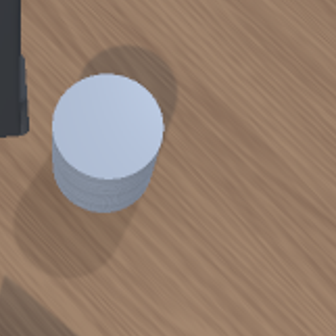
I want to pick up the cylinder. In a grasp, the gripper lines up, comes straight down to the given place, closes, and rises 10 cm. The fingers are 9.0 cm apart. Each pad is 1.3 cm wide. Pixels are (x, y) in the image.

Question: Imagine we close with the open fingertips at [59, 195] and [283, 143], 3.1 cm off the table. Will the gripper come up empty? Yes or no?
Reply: Yes
